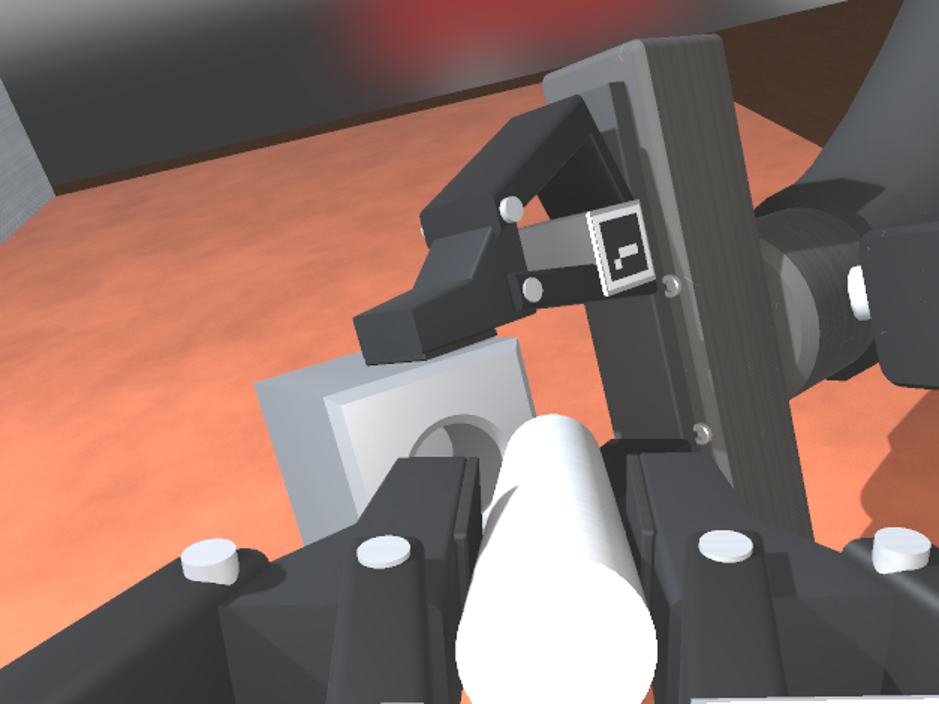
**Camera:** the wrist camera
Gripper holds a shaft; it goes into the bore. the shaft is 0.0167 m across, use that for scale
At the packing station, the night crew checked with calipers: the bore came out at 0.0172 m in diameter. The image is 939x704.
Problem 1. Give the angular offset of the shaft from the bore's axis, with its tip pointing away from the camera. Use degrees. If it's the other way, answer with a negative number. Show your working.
Tip at [553, 462]
50 mm back along its center line: [554, 543]
If it were straight, that would be at [751, 510]
The difference has a component of 149.0 px toward the camera
At about 6.66 px/mm, that's 149.0 / 6.66 = 22.4 mm
Its back end leans asin(22.4 / 50) = 27° that way, so its tip points away from the camera
=> 27
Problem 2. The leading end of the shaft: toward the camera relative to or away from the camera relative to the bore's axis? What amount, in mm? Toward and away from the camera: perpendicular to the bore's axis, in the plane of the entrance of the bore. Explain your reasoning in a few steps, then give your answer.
Tip at [553, 462], bore at [462, 474]
Gap along the axis ≈ 5.1 mm
Pushed straight in, it lands at [538, 459]
Its miss has a component of 69.5 px away from the camera
Scale that way ≈ 5.17 px/mm
Offset = 69.5 / 5.17 = 13.4 mm
=> 13.4 mm away
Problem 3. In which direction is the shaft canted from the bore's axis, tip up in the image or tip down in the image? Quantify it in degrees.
12 deg up
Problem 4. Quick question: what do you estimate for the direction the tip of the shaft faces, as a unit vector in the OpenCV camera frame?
[0.01, -0.14, 0.99]
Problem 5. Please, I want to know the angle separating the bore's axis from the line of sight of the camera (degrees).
25
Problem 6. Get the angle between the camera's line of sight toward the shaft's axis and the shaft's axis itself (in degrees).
11
